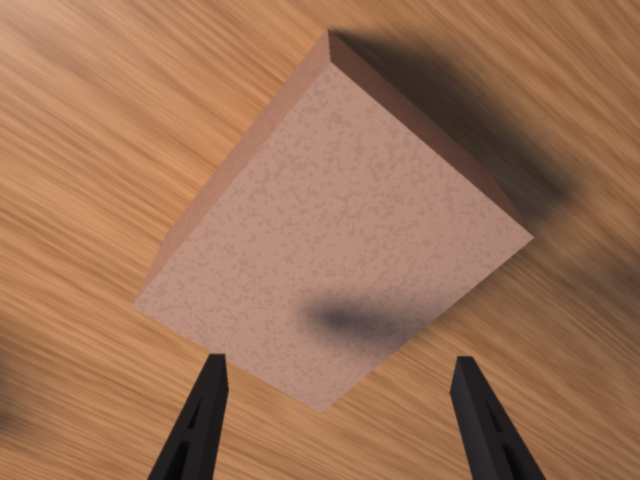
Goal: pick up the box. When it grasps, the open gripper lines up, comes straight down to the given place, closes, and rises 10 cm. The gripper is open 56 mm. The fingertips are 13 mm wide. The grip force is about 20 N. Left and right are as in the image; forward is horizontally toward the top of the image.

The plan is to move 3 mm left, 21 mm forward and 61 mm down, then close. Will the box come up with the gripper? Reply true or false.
false
